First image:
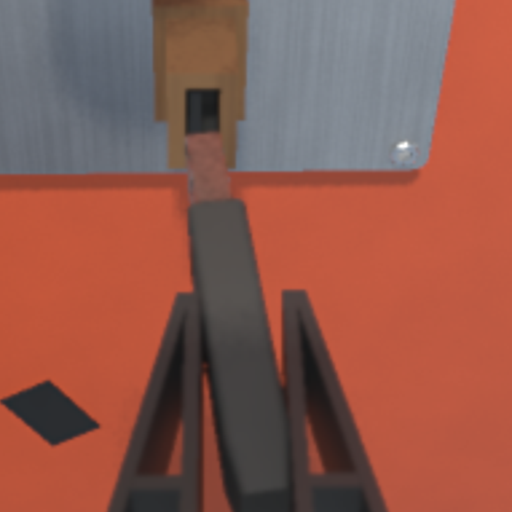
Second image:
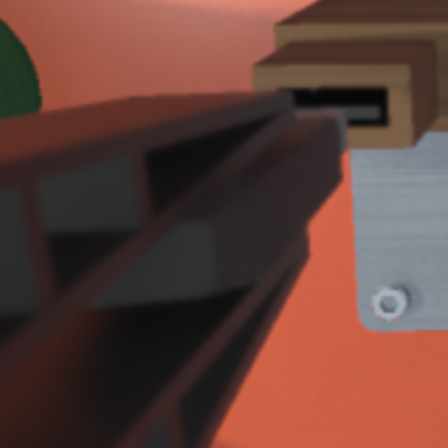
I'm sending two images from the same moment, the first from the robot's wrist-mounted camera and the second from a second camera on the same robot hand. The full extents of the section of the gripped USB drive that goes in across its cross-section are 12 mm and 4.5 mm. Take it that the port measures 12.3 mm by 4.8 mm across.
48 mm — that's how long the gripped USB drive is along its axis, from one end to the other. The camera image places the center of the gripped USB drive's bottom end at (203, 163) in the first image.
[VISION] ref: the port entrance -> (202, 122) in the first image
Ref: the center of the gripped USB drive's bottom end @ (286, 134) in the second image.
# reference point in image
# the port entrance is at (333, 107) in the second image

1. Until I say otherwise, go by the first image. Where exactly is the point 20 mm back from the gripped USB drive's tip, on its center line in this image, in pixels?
(225, 288)
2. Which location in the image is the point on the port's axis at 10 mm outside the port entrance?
(204, 171)
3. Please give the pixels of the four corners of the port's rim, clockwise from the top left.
(184, 88), (220, 87), (219, 156), (185, 156)
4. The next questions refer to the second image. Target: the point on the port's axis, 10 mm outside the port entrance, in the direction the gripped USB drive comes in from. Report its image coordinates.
(303, 133)
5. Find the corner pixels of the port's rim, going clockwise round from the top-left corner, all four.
(275, 87), (388, 85), (390, 127), (277, 129)
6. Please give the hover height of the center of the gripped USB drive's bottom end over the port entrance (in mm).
10.2
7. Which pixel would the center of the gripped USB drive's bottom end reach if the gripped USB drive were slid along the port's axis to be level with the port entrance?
(317, 108)
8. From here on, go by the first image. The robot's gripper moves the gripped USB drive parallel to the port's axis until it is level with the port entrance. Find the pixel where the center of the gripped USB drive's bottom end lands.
(201, 113)
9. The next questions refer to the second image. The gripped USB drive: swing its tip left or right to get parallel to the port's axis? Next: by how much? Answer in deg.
7° right
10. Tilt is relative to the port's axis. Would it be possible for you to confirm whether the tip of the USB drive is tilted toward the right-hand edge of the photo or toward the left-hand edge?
It is tilted toward the left-hand edge.
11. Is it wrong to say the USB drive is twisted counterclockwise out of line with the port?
No
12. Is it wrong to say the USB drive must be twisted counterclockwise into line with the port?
Yes
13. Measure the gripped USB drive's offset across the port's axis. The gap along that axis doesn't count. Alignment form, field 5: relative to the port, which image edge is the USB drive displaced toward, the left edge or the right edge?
Left edge
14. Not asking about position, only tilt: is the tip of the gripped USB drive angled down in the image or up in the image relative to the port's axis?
Down
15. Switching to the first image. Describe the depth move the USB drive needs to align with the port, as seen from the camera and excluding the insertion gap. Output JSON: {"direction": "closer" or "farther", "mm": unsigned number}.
{"direction": "farther", "mm": 1.7}
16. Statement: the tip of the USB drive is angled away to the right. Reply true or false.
false
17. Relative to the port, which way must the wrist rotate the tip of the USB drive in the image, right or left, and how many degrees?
Right, 6 degrees
